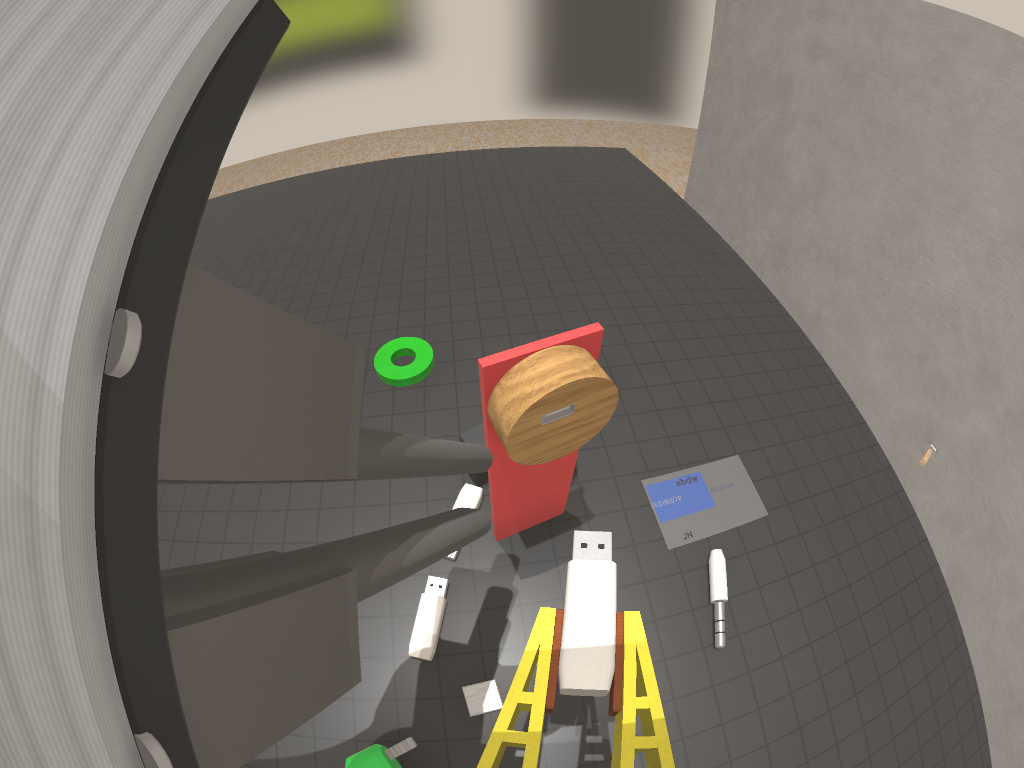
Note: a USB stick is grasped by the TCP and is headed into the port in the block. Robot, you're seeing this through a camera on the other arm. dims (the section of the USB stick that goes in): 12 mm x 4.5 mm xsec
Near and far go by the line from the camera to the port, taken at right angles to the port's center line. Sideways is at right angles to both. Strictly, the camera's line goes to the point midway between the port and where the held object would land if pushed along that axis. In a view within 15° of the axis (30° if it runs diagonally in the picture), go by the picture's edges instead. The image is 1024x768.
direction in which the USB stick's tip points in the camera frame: [0.15, -0.61, 0.78]
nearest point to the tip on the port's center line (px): (621, 511)
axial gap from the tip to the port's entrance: 41 mm
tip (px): (592, 534)
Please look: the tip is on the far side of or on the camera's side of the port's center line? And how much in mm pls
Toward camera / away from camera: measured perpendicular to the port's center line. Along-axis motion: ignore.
far side, 6 mm
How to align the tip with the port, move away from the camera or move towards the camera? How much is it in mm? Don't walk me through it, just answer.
towards, 6 mm
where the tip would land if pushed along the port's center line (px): (535, 438)
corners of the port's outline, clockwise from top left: (543, 415), (575, 403), (573, 412), (542, 424)
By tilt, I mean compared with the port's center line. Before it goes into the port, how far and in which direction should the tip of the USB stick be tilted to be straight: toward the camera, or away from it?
24° toward the camera
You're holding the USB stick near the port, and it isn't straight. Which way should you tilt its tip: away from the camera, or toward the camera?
toward
